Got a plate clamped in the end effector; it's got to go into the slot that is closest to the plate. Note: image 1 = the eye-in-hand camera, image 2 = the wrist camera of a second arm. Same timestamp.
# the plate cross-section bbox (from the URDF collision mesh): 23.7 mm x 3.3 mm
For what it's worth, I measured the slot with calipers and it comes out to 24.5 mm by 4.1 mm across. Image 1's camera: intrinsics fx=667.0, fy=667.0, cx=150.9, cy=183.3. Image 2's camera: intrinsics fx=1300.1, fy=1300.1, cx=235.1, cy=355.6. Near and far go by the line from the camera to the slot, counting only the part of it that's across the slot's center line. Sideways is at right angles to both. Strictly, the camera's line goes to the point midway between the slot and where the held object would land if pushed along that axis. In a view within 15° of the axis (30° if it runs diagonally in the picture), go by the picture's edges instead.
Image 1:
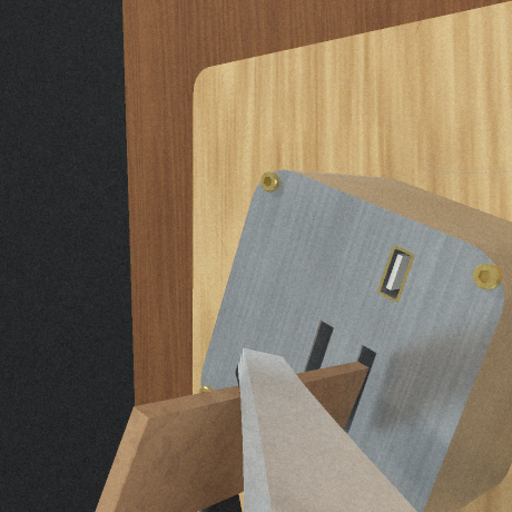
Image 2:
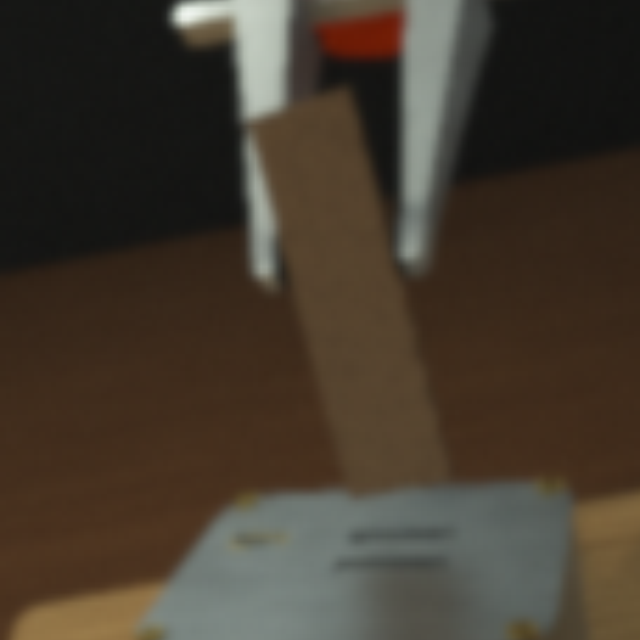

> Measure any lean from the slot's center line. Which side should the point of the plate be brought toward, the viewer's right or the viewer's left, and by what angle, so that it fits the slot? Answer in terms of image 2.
The viewer's left, 6°
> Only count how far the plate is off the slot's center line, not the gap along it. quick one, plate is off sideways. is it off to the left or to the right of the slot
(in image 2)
to the right
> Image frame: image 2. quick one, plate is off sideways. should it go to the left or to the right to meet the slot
to the left
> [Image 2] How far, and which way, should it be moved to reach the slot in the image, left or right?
1.4 mm left
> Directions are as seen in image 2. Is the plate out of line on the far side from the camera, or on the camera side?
On the far side from the camera, 3.5 mm.
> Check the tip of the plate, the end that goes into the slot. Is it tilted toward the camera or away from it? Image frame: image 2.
Toward the camera
